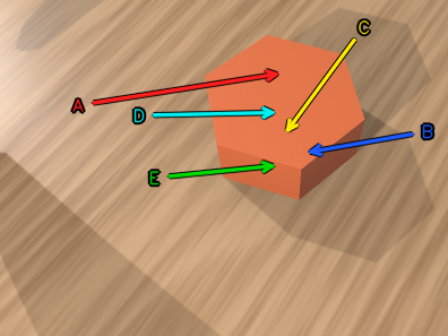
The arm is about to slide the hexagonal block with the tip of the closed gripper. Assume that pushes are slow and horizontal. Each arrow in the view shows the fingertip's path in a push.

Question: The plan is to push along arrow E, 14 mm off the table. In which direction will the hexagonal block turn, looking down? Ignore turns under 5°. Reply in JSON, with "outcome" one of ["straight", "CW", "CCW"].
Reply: {"outcome": "CCW"}
